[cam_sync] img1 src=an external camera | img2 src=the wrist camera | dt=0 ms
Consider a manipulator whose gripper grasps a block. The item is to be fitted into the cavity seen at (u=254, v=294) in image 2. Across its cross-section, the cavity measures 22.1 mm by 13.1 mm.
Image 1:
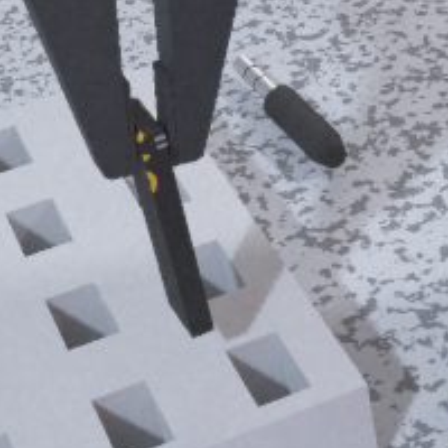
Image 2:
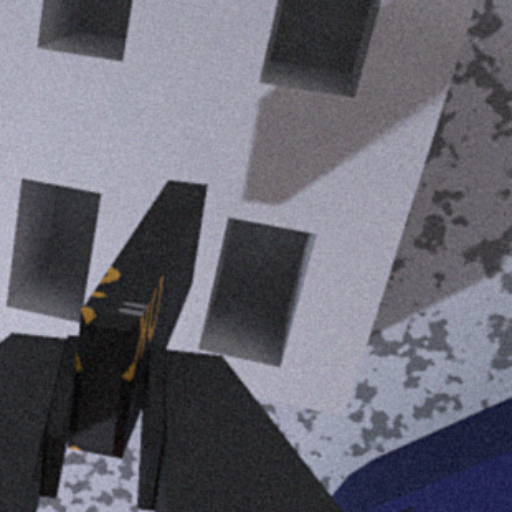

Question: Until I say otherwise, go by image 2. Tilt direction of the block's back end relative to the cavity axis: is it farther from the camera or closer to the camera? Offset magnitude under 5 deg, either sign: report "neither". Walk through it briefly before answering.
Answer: If it were straight, the block would be seen about 17° from end-on
It's seen about 17° from end-on
Its back end leans 17 - 17 = 0°
=> neither
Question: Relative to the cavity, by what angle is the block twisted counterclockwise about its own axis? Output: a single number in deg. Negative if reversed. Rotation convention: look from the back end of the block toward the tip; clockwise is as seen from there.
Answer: +3
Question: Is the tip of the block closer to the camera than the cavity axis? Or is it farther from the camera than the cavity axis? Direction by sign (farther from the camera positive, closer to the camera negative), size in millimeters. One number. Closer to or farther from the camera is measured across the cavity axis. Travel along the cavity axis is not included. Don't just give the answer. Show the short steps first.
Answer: Image 2: tip at (181, 231), cavity at (254, 294)
Image 1: tip at (192, 319), cavity at (267, 368)
Let g be the gap along the axis, d the offset away from image 2's camera, and s the offset to the right in image 2
s ≈ -13.0 mm
In image 2 it looks -6.8 mm out along the axis: 0.33 g + 0.94 d + 0.12 s = -6.8
In image 1 it looks 14.5 mm out along the axis: 0.75 g - 0.66 d + 0.08 s = 14.5
Solving: g = 12.1 mm, d = -9.8 mm
=> -9.8
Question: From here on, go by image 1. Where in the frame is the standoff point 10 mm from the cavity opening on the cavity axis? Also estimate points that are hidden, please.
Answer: (260, 336)
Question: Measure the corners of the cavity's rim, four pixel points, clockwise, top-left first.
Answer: (224, 350), (276, 331), (311, 386), (258, 407)
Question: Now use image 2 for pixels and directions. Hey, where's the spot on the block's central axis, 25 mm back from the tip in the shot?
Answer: (152, 288)
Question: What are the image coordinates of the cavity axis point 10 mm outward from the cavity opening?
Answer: (249, 316)
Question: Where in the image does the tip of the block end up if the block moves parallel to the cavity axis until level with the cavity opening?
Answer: (192, 209)
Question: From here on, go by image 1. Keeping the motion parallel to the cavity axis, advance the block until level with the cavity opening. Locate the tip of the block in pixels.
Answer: (202, 358)
